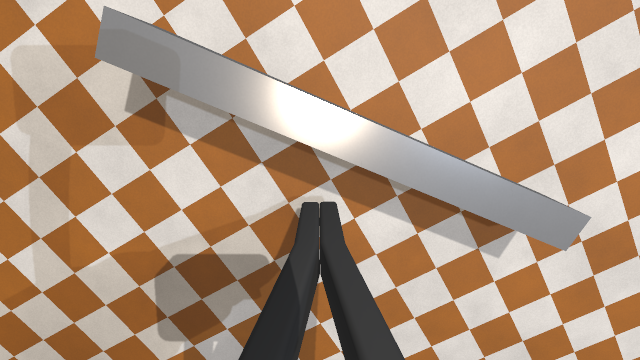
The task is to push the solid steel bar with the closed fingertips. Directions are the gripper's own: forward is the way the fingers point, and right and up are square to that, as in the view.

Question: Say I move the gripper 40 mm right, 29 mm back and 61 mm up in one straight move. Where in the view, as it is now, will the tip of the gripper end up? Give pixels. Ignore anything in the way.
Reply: [449, 120]

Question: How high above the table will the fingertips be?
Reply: 51 mm

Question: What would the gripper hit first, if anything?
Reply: The solid steel bar
